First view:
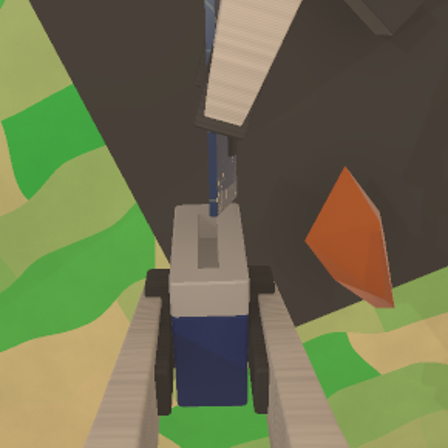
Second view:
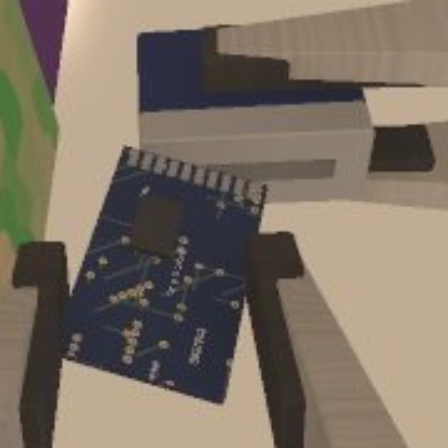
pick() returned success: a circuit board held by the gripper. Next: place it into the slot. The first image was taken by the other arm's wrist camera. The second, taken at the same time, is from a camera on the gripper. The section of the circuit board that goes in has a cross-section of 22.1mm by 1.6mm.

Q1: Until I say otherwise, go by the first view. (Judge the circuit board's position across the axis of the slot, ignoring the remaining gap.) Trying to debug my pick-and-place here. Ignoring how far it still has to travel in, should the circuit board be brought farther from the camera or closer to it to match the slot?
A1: Closer
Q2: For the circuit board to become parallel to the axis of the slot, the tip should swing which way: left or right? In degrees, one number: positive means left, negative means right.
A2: -0.1
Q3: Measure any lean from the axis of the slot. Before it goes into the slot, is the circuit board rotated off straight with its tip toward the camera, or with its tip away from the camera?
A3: It's rotated with its tip toward the camera.
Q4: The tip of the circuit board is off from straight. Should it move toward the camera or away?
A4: away
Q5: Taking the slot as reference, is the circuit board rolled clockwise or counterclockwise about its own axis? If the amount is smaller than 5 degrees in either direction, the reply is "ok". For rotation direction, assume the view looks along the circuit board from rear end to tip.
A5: Clockwise
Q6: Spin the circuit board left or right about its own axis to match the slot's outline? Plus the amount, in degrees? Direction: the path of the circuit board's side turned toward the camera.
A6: Right, 12.4 degrees
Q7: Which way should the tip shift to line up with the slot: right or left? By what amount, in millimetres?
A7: Left, 3.5 mm
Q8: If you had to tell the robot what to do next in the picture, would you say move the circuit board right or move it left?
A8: I'd say move it left.
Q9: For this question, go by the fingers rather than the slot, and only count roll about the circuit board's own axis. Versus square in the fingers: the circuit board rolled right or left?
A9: Left
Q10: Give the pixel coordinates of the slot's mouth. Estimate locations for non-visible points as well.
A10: (207, 238)
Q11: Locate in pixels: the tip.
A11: (224, 206)
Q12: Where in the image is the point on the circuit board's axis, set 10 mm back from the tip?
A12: (223, 157)
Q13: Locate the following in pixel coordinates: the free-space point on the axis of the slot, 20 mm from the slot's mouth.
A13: (204, 137)
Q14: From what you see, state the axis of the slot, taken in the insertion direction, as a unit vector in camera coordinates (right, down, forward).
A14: [0.06, 0.84, 0.54]
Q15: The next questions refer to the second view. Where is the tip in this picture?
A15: (194, 168)
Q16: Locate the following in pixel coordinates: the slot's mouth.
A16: (253, 172)
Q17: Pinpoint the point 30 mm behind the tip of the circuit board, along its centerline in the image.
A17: (153, 318)
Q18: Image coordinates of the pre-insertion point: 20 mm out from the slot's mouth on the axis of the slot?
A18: (267, 267)
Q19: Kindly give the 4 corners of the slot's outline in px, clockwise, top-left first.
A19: (173, 166), (336, 158), (333, 178), (173, 185)
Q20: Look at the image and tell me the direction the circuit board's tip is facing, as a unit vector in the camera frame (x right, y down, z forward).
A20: [0.26, -0.74, 0.63]
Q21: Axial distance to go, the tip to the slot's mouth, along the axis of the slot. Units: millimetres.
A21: 2.6 mm
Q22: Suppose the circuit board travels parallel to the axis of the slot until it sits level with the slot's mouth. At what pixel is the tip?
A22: (193, 156)
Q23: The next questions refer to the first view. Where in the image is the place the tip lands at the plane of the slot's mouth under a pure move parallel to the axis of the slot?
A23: (224, 218)
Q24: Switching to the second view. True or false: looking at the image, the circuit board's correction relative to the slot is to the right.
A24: True
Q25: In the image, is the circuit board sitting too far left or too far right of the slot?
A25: Left
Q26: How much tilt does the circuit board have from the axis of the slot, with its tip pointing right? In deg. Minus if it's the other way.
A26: 13.1
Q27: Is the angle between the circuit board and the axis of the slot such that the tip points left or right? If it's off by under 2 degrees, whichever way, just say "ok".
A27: Right
